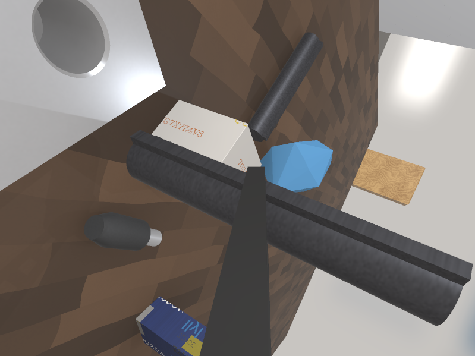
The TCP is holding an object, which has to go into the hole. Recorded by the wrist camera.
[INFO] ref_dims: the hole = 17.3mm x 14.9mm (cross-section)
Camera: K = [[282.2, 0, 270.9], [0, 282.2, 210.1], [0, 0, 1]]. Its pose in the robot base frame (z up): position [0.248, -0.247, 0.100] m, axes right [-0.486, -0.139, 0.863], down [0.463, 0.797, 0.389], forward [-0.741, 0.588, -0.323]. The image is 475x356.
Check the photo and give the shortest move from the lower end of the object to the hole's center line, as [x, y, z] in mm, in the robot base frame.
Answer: [12.0, -32.8, 0.0]
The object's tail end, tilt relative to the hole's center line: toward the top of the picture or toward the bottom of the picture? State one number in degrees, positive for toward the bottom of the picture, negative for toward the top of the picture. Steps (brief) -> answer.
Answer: Leading end at x=146, y=158
50 mm back along its center line: x=285, y=220
If it were straight, that would be at x=285, y=222
The difference has a component of 1.8 px toward the top of the picture
At about 3.82 px/mm, that's 1.8 / 3.82 = 0.5 mm
Its tail end leans asin(0.5 / 50) = 1° that way, so its leading end points toward the bottom of the picture
Answer: -1
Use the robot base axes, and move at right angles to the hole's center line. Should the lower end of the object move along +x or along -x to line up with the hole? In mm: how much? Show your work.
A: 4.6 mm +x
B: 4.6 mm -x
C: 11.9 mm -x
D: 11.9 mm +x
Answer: Move toward the bottom of the picture ≈ -22.2 mm, along [0.51, 0.86, 0.00]
Move to the far side ≈ -27.0 mm, along [-0.86, 0.51, 0.00]
x: -22.2 × 0.51 + -27.0 × -0.86 = 11.9 mm
Answer: D
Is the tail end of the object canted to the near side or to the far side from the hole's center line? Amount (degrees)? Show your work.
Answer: If it were straight, the object would be seen about 46° from end-on
It's seen about 45° from end-on
Its tail end leans 46 - 45 = 1° to the near side, so its leading end points to the far side
Answer: Near side, 1°
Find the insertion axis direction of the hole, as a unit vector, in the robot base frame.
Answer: [0.00, 0.00, -1.00]
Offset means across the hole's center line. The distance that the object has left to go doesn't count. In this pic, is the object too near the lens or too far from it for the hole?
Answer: Too far
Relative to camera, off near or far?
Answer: Far
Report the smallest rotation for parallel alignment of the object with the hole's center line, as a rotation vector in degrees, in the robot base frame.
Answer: [-1, 0, 0]
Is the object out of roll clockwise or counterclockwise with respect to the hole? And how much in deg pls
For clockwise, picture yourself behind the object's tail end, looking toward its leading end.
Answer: Clockwise, 1°
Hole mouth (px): x=75, y=37
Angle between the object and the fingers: 60°
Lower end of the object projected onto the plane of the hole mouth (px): x=140, y=156
